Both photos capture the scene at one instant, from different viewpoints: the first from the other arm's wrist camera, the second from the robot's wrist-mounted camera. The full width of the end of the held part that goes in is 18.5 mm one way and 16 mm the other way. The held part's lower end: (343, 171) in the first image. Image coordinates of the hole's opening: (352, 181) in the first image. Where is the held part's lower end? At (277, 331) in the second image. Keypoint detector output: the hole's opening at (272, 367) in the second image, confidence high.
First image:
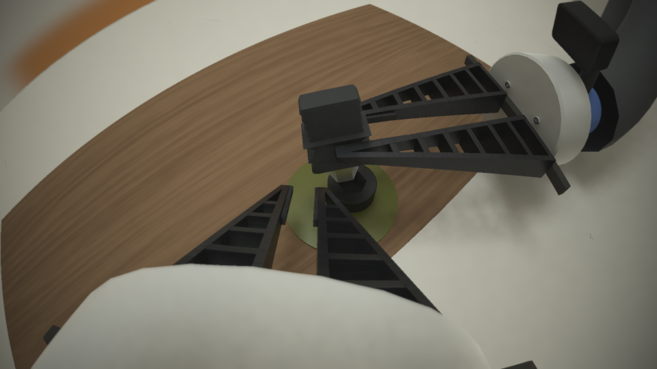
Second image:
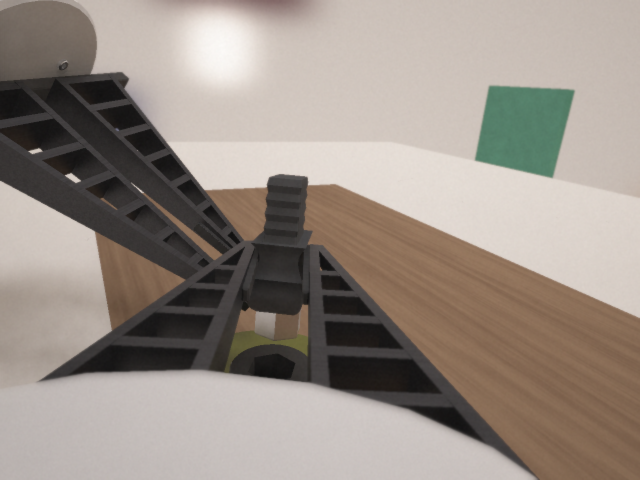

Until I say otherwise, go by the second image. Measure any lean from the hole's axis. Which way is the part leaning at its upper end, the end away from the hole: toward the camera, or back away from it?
Back away from it

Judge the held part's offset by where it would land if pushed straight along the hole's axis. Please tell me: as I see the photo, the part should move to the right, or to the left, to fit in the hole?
To the left

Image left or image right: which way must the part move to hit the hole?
Image left

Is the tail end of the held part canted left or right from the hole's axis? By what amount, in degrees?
right, 1.8°

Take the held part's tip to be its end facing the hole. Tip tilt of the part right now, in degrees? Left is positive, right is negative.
+1.8°

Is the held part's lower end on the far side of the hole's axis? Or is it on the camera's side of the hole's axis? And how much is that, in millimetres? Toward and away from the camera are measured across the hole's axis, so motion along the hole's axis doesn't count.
far side, 6 mm

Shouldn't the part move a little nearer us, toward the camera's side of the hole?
Yes
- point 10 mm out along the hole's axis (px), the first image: (353, 172)
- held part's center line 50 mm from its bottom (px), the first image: (330, 110)
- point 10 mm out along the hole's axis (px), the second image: (273, 344)
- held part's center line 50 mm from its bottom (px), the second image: (287, 201)
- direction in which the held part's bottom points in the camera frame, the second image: [-0.09, 0.98, 0.20]
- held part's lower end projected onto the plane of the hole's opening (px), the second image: (276, 358)
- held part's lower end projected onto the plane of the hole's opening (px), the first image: (343, 182)
